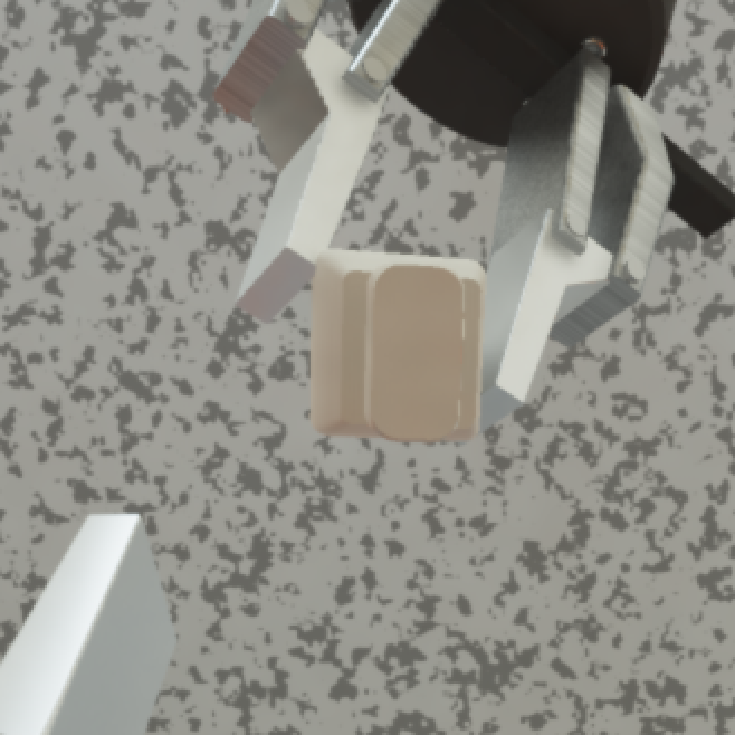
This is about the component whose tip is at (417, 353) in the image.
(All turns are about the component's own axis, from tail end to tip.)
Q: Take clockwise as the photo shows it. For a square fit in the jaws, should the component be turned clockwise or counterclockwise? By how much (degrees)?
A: clockwise, 29 deg
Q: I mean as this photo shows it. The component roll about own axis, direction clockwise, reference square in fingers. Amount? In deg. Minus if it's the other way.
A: -29
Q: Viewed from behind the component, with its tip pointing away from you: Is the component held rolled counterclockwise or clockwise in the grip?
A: clockwise
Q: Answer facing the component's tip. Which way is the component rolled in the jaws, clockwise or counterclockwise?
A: counterclockwise
